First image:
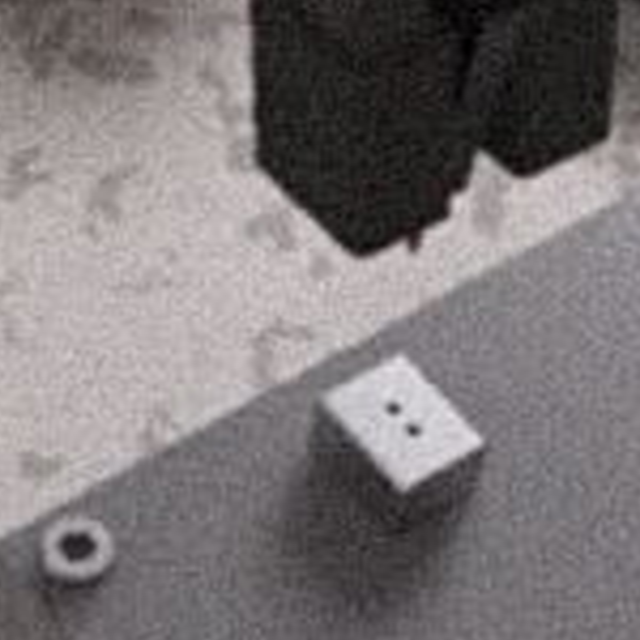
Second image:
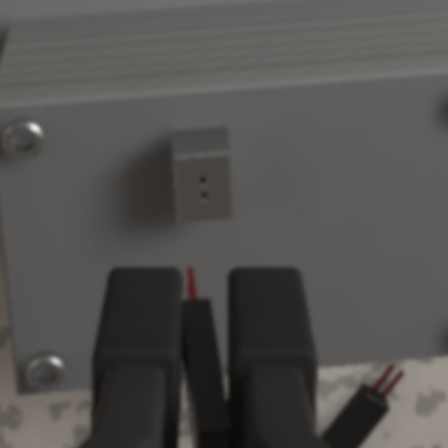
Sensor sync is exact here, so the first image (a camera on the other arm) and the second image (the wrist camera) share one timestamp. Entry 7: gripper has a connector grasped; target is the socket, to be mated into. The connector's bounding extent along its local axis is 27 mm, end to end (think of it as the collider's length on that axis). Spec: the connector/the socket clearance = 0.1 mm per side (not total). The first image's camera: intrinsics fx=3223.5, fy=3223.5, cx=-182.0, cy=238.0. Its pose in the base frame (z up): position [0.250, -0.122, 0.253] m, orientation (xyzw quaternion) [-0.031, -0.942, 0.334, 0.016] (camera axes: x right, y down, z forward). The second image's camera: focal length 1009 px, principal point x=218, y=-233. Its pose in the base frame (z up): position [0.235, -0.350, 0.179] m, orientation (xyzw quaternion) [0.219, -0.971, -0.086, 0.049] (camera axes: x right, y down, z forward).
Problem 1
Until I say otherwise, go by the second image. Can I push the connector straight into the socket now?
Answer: No. Tilt the connector's back end 4 degrees to the left, pivoting on its tip. Roll it 4 degrees anticlockwise, as seen from its back end. Move the connector 2.6 mm to the right and 2.3 mm away from the viewer. Then slide it straight in.
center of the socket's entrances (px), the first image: x=403, y=419
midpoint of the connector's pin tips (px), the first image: x=402, y=239
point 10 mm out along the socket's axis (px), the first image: x=423, y=344
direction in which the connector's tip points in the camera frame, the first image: [-0.06, 0.65, 0.75]
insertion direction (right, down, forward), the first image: [-0.01, 0.63, 0.78]
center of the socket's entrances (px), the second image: x=203, y=188
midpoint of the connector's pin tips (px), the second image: x=189, y=279
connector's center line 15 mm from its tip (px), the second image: x=202, y=369
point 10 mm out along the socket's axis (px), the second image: x=206, y=231
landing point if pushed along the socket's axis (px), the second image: x=185, y=176
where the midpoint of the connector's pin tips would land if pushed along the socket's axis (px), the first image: x=360, y=413
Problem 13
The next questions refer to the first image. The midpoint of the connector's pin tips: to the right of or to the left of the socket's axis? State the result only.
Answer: left
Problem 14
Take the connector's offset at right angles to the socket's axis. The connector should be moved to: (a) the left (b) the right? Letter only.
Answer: b
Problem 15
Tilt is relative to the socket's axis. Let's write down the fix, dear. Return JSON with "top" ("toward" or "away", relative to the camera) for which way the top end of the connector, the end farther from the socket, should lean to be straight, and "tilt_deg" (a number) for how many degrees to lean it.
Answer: {"top": "toward", "tilt_deg": 3}
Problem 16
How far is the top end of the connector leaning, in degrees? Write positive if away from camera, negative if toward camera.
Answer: +3°
